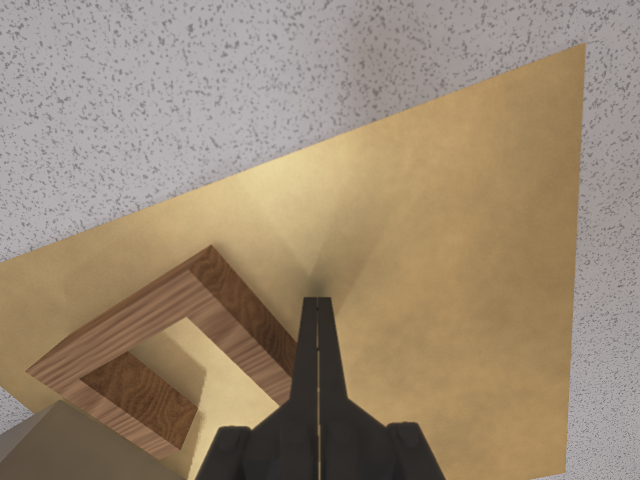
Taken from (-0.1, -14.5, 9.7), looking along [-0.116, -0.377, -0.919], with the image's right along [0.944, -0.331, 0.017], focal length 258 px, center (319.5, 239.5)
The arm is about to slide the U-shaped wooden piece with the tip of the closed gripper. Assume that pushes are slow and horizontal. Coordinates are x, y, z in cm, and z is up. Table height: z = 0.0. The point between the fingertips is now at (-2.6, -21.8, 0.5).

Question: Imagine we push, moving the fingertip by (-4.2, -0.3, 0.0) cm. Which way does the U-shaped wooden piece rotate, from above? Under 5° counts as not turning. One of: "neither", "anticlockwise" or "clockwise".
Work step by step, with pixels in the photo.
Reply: The push goes from (317, 317) to (234, 347).
In the photo, it goes mostly left.
The center of mass is at (169, 350). Projected to the push's height, it's at (175, 341).
The push's line passes below the center of mass.
Pushing left, below the center of mass, turns it clockwise.
Answer: clockwise
